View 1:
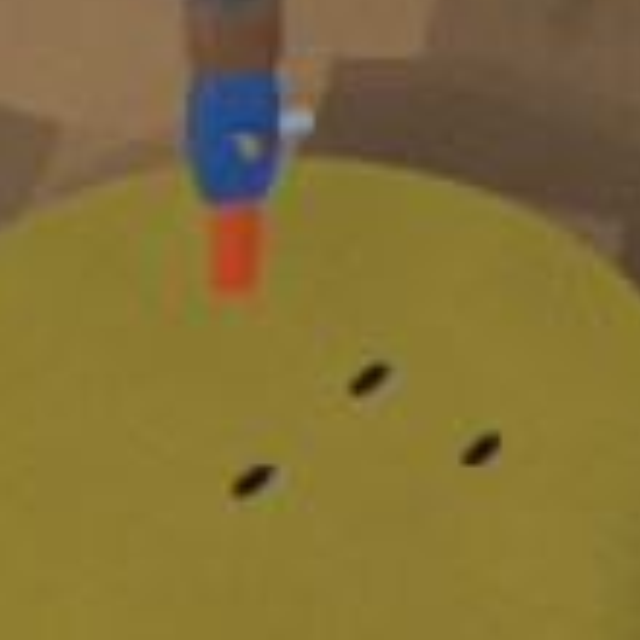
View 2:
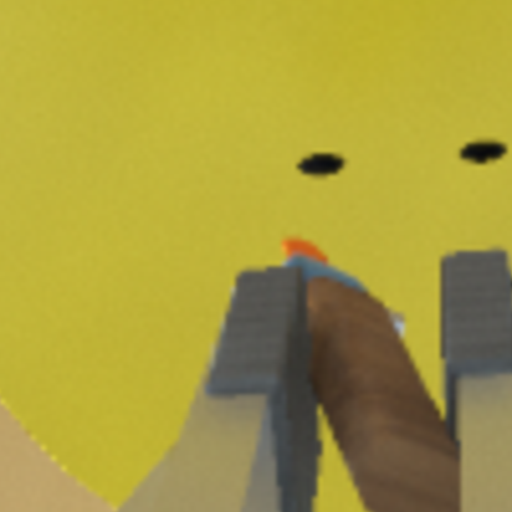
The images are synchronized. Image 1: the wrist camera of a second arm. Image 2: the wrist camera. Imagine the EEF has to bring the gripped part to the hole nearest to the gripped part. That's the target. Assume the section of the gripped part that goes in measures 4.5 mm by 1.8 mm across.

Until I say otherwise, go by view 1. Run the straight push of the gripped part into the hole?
Not yet. Tilt the gripped part's tail end 4° left and 11° toward the camera, pivoting on its tip. Twist it 30° counterclockwise, as seen from its tail end. Then push it straight in.
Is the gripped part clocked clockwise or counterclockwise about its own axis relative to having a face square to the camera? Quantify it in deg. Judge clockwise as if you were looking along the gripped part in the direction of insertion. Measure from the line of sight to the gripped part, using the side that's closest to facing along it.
Unclear from this view: probably between 17° clockwise and 21° counterclockwise. I'd look again from closer, or from another side.
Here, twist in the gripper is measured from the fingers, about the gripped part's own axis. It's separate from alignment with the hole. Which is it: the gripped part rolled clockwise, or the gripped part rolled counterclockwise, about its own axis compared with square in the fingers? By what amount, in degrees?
Can't tell exactly from this view: somewhere between 33° clockwise and 4° clockwise. I'd look again from closer, or from another side.
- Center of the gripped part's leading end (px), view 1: [233, 287]
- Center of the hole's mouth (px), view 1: [252, 480]
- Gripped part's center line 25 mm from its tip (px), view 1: [232, 40]
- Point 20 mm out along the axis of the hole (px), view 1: [239, 338]
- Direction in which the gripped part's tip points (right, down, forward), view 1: [-0.07, 0.74, 0.67]
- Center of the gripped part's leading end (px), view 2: [303, 250]
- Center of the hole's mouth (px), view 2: [321, 164]
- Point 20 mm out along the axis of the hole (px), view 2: [309, 228]
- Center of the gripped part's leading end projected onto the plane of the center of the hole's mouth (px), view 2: [320, 163]
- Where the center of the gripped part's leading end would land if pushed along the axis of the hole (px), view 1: [250, 480]
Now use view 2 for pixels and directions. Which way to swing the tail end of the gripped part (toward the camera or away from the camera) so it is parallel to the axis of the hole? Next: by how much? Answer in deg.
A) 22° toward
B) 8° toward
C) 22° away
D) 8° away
D
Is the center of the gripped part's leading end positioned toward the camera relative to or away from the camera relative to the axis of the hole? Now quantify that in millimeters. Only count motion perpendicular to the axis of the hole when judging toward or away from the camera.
Toward, 0.2 mm
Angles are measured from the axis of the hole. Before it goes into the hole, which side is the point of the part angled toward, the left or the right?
It's angled toward the left.
